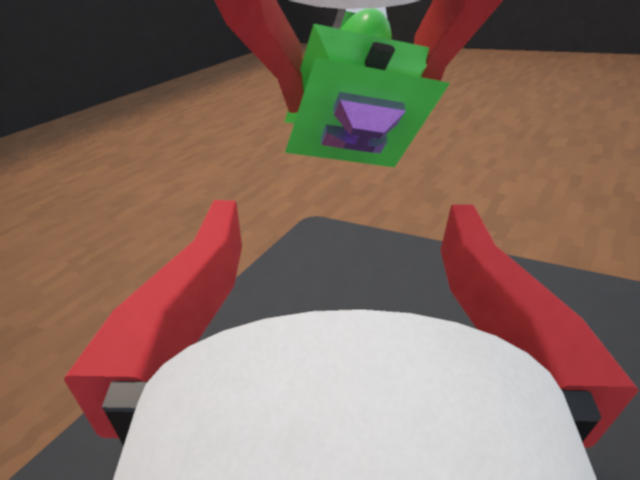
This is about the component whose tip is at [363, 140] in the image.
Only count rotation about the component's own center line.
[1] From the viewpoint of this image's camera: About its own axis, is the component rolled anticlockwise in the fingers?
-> No
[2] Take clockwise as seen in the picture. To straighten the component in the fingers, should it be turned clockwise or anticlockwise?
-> Anticlockwise
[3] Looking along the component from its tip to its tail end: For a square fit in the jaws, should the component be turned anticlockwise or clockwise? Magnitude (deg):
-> 18.8° anticlockwise
